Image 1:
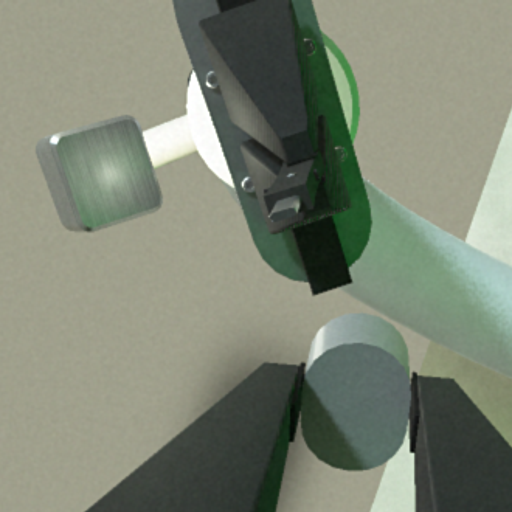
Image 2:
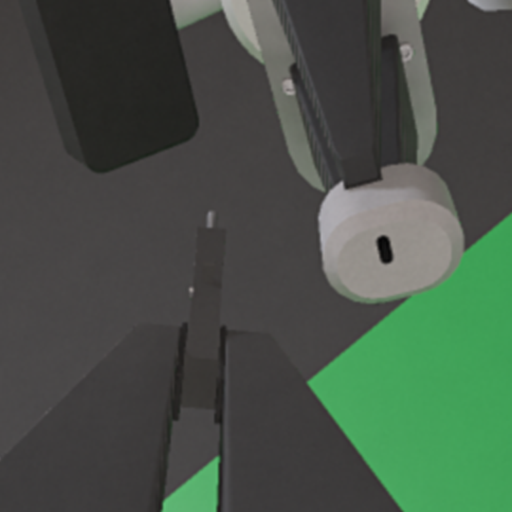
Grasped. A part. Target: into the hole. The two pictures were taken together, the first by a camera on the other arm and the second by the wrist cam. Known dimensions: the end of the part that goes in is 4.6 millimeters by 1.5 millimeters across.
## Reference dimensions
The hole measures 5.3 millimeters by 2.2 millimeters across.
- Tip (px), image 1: (283, 214)
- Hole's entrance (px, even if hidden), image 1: (346, 363)
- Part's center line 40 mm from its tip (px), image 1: (303, 168)
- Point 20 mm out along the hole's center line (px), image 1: (350, 324)
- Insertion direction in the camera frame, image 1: [-0.05, 0.47, -0.88]
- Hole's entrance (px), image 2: (384, 249)
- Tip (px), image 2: (212, 223)
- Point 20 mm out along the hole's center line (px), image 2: (397, 315)
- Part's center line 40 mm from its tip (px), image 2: (201, 364)
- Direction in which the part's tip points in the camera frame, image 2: [0.06, -0.59, 0.80]
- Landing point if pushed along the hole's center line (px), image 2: (212, 223)
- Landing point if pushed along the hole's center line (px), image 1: (283, 214)
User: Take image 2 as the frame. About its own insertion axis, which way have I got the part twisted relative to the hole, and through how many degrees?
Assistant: Clockwise, through 21.1 degrees.
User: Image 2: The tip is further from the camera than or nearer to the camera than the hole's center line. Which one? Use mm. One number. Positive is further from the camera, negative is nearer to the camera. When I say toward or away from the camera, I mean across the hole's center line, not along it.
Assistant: -7.1
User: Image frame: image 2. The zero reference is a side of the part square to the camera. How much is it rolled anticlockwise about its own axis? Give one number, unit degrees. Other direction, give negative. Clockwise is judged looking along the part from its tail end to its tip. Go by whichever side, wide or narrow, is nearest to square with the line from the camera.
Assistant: 0.0
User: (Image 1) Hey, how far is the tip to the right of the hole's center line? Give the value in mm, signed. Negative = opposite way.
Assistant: -15.7
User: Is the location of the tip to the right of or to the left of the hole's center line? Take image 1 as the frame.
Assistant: Left
